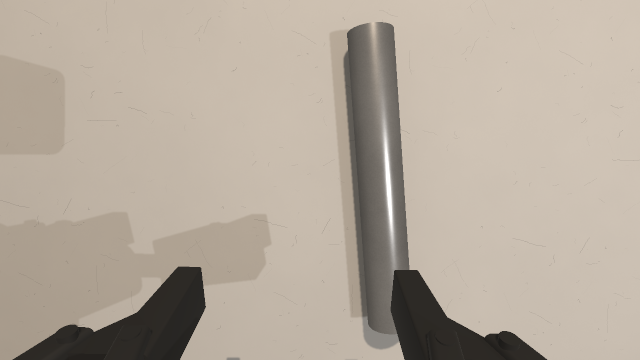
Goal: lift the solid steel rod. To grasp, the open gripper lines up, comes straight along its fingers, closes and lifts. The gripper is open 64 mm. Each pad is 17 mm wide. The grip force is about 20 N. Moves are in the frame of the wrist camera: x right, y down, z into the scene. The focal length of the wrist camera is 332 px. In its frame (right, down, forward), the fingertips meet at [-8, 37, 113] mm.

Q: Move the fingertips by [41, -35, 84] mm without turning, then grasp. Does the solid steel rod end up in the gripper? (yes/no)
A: yes

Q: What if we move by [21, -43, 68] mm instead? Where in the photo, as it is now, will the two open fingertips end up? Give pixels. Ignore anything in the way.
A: [285, 168] and [403, 169]
